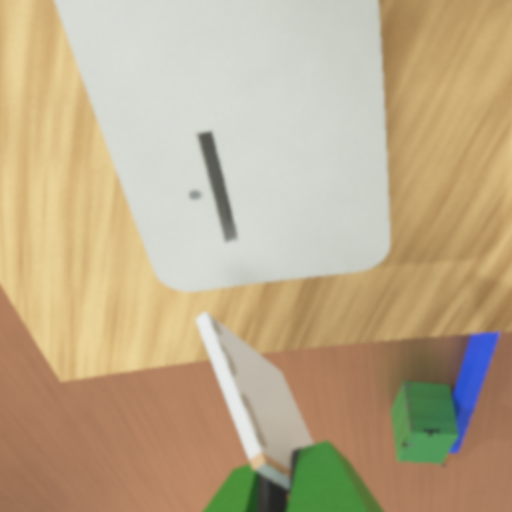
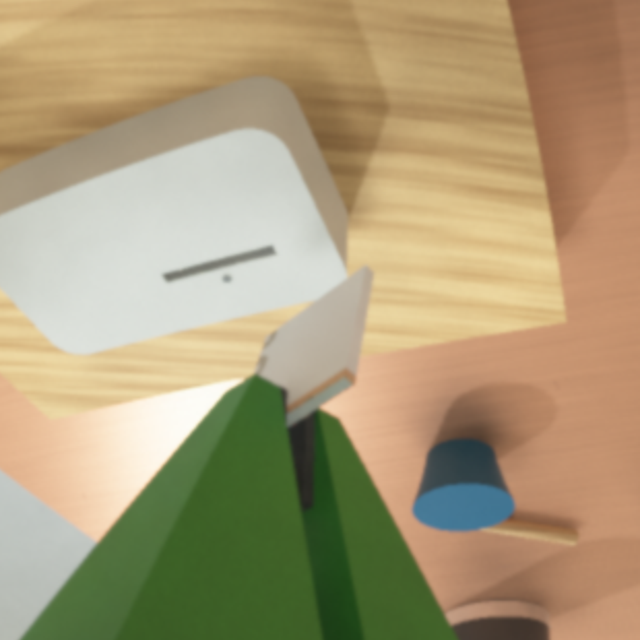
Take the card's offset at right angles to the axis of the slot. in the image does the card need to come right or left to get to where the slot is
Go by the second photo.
left
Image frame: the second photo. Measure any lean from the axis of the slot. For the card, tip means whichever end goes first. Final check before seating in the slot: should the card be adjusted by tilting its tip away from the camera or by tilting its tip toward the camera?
It should be adjusted by tilting its tip 15° toward the camera.
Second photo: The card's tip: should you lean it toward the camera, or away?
toward
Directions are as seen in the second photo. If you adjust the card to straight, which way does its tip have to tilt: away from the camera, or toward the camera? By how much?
Toward the camera, 15 degrees
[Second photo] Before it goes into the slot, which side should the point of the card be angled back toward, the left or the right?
It should be angled back toward the left.
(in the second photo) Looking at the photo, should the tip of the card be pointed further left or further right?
It should be pointed further left.
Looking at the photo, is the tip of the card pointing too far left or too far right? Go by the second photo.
It's pointing too far right.
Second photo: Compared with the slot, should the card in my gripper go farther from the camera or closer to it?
It should go farther from the camera.
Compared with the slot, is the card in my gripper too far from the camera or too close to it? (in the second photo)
It's too close to the camera.
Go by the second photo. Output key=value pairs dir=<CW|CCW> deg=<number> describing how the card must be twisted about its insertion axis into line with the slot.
dir=CW deg=25
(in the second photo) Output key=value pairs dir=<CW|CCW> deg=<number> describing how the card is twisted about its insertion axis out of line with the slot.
dir=CCW deg=25
